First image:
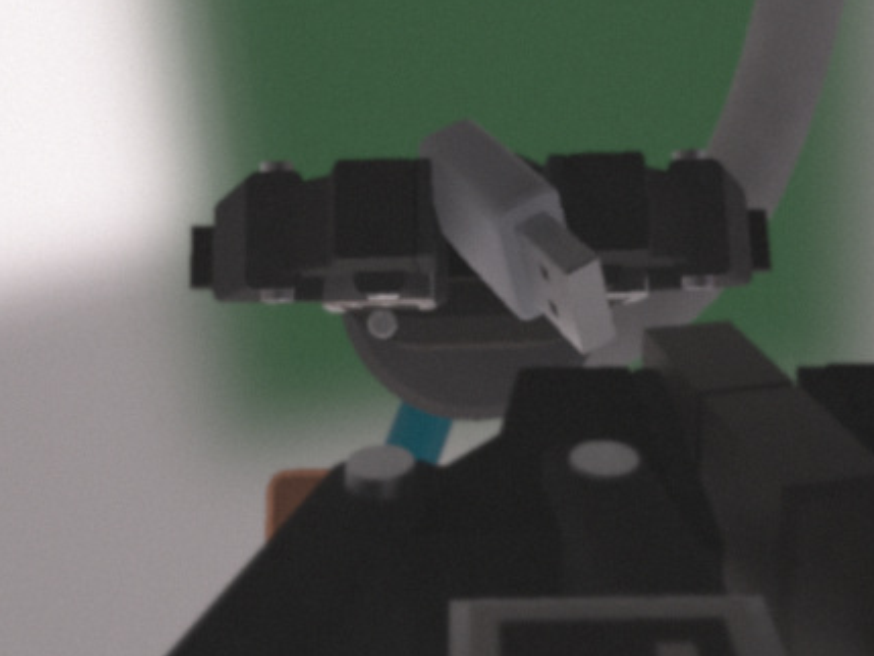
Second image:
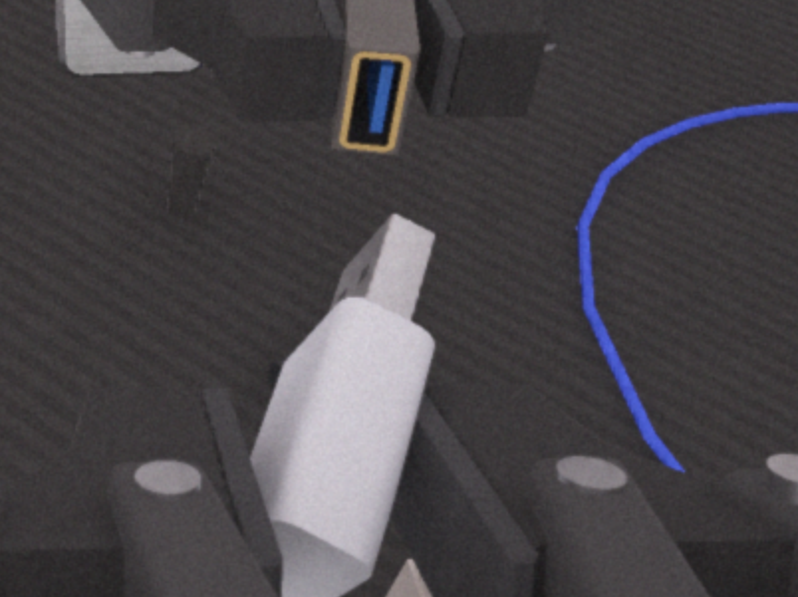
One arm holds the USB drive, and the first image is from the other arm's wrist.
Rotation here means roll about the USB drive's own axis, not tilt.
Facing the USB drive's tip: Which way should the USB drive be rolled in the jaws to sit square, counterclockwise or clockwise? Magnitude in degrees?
Clockwise, 13.5°

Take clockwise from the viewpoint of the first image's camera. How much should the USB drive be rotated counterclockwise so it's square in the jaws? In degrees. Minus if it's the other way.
-13.5

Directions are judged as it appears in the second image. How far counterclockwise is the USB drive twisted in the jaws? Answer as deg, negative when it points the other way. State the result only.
-13.5

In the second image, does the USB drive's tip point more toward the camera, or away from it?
Away

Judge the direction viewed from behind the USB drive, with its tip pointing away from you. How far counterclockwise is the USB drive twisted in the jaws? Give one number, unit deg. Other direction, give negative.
-13.5
